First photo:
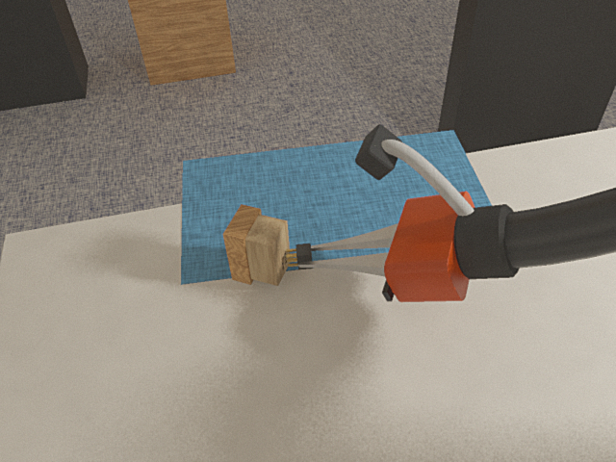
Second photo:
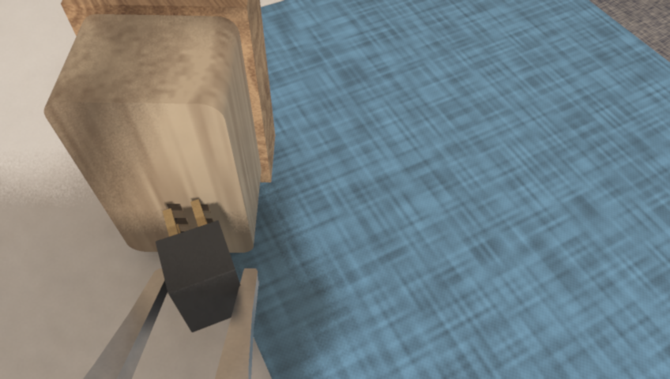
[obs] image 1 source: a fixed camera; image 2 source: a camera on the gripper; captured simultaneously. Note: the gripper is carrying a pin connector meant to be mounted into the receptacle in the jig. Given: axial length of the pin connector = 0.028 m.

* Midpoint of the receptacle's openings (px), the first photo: (284, 260)
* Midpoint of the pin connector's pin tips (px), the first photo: (287, 258)
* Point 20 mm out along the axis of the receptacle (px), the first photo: (300, 265)
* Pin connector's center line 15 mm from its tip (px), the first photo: (300, 256)
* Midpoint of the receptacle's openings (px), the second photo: (193, 222)
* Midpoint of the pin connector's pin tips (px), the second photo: (188, 222)
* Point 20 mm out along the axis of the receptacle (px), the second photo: (182, 281)
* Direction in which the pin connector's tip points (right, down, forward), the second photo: [-0.39, -0.73, 0.56]
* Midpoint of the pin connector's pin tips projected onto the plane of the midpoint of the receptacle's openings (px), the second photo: (190, 212)
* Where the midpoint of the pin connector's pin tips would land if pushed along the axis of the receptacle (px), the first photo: (284, 257)

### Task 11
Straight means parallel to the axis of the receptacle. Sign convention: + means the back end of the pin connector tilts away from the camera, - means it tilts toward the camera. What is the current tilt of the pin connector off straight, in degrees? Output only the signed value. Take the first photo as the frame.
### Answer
+12

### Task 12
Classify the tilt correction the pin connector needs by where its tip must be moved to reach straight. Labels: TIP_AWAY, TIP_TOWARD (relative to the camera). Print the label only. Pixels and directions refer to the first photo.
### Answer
TIP_AWAY

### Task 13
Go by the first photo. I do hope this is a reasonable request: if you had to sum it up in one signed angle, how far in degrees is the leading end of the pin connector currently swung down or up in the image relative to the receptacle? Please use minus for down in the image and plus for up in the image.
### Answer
-20°

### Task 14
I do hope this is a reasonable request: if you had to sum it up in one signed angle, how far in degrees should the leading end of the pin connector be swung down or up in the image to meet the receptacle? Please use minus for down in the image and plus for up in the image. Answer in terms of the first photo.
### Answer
+20°

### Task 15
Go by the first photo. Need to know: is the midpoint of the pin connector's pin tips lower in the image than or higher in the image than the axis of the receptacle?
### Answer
Higher

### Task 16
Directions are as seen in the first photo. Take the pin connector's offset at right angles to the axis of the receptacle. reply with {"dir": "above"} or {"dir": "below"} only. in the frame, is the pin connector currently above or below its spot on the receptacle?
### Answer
{"dir": "above"}

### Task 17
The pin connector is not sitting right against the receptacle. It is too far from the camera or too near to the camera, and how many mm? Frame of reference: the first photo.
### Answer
Too near to the camera, by 4.3 mm.

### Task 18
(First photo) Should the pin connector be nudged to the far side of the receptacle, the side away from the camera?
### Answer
Yes

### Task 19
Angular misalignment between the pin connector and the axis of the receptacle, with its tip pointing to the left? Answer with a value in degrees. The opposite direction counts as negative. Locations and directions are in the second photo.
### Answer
21

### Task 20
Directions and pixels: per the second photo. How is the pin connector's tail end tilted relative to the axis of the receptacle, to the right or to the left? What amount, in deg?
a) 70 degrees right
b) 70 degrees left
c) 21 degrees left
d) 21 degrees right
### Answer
d
